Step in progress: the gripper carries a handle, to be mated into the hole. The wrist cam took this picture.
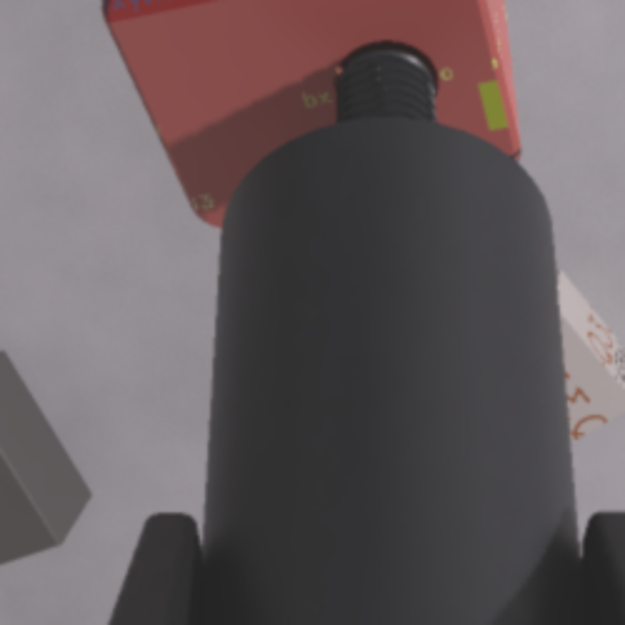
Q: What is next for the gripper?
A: It's lined up and straight, so slide it straight in.

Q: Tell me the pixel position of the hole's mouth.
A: [386, 83]

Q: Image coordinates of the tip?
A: [385, 87]

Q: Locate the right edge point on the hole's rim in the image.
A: [439, 82]

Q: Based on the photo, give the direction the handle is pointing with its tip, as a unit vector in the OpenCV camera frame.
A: [-0.03, -0.70, 0.71]

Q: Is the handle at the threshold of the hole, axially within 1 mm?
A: Yes

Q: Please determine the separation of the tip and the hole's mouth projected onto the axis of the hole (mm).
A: 1

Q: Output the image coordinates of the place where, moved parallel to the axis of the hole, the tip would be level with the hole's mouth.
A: [385, 83]

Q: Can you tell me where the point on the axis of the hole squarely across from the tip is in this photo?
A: [386, 87]
